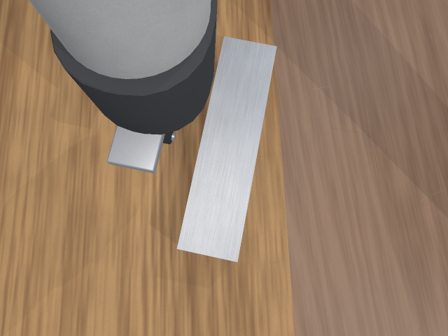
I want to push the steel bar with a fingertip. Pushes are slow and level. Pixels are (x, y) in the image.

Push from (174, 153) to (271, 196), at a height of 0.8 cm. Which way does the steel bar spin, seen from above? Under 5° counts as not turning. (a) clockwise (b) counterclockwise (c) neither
b
